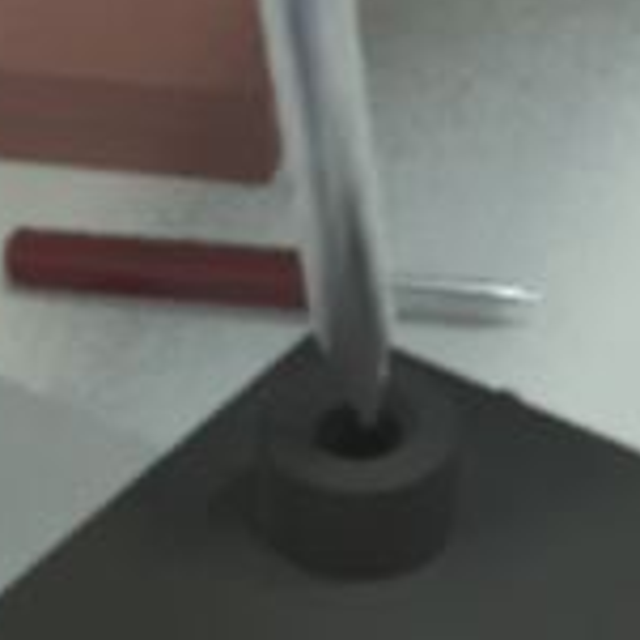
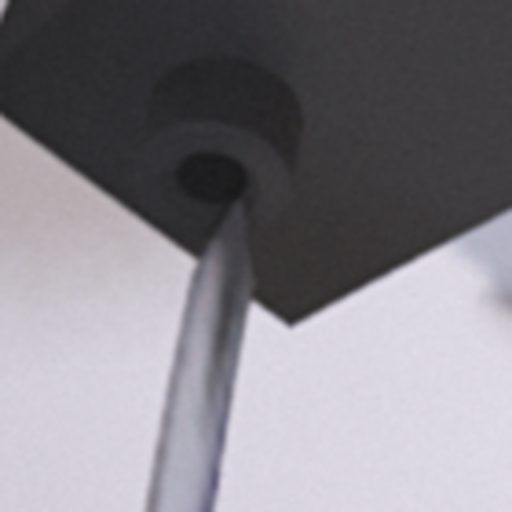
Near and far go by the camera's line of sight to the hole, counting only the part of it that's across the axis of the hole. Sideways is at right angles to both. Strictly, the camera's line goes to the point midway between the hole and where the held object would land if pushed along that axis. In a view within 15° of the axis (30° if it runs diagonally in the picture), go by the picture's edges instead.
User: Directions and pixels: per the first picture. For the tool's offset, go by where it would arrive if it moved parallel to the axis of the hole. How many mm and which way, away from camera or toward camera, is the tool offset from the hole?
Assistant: 2.7 mm toward the camera.
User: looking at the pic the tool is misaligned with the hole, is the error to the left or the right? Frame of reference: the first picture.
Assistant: to the right
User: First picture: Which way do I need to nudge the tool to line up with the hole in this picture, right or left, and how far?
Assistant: Left, 0.8 mm
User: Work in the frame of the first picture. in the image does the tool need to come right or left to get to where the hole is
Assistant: left
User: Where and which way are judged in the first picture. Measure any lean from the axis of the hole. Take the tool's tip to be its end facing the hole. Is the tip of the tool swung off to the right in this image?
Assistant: Yes.
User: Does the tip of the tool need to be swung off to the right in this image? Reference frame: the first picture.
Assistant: No.
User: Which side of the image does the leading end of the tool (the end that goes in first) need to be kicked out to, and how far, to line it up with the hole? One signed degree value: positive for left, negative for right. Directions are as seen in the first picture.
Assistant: 7.0°
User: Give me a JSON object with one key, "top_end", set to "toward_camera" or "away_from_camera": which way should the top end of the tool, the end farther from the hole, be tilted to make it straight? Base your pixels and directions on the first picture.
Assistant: {"top_end": "toward_camera"}
